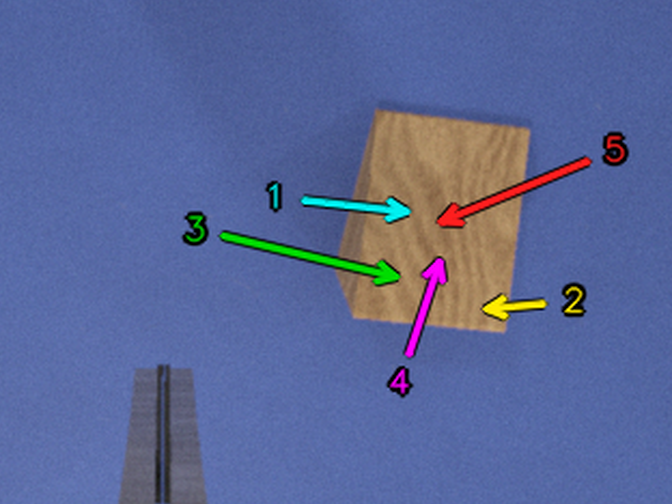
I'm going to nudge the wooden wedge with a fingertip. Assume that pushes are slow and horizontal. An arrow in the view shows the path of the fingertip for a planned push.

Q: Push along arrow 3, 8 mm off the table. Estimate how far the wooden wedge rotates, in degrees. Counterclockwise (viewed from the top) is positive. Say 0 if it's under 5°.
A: 26
